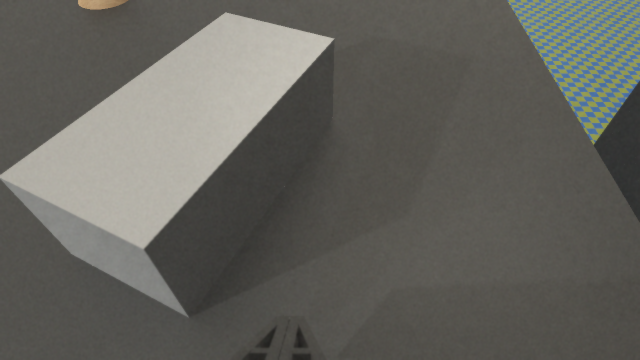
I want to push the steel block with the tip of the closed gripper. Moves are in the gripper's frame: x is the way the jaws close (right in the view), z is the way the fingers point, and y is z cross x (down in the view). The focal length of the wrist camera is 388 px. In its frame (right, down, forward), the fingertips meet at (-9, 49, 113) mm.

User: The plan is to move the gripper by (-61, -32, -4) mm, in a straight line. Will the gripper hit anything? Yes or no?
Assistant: Yes
